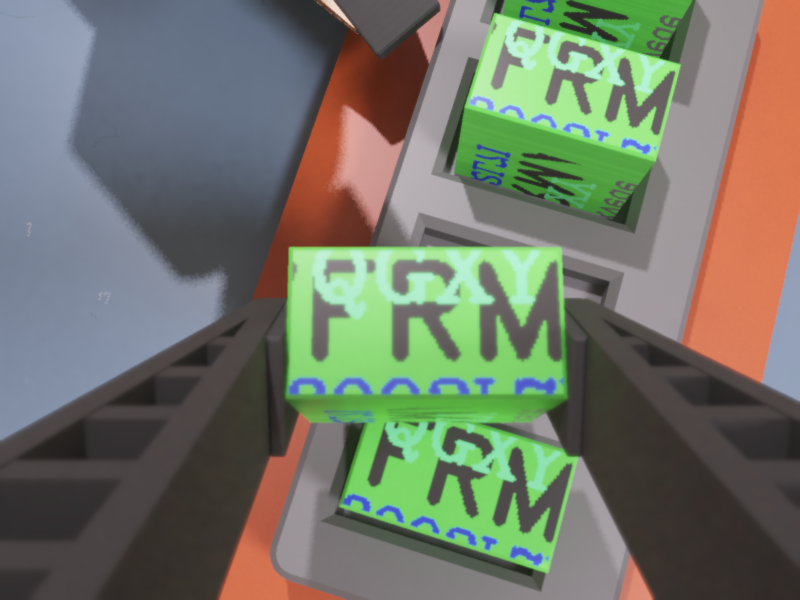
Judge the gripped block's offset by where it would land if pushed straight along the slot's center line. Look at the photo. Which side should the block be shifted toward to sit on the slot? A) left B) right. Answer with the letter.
B
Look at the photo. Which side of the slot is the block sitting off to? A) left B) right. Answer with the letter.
A
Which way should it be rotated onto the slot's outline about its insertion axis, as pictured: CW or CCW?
CW
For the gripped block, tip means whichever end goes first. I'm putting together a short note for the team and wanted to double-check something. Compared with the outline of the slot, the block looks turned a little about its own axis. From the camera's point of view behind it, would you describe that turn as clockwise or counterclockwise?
Counterclockwise
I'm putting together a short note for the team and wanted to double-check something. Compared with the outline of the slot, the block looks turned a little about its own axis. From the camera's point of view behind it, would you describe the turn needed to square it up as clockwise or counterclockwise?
Clockwise
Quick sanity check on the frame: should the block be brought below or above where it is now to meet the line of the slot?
Above
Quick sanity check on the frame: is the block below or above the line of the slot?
Below
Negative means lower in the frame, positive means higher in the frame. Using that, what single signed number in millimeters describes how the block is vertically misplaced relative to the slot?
-16.1 mm
